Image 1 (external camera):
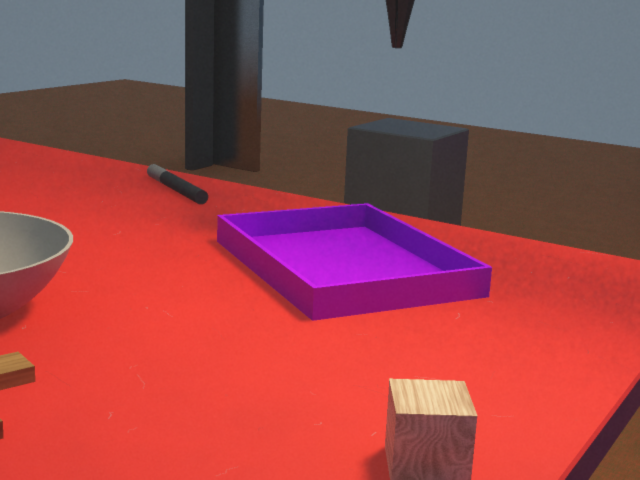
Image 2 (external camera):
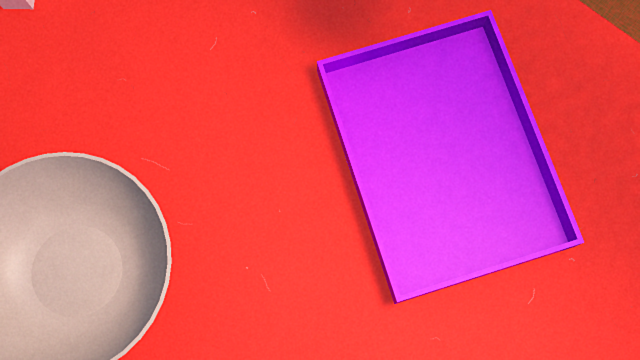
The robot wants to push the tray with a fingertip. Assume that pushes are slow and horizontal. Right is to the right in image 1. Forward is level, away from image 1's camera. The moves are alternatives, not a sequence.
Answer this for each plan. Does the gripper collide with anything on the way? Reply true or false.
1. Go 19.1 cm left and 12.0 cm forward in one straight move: false
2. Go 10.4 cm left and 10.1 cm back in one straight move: false
